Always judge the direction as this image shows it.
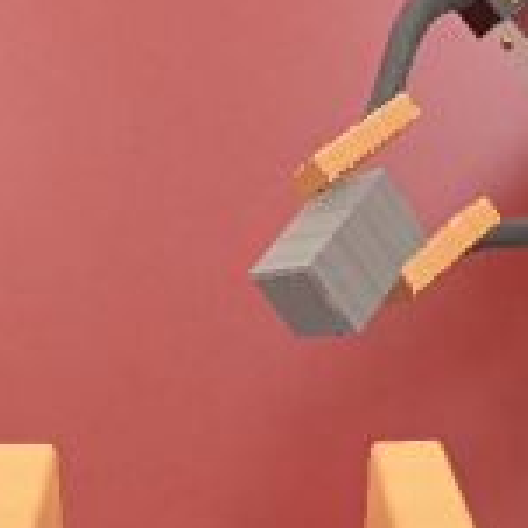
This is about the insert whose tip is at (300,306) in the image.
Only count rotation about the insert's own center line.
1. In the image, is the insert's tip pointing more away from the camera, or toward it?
toward
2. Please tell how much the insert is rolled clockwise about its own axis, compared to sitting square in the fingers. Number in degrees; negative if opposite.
19
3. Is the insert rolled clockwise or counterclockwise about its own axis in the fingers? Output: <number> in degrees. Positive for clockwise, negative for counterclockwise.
19
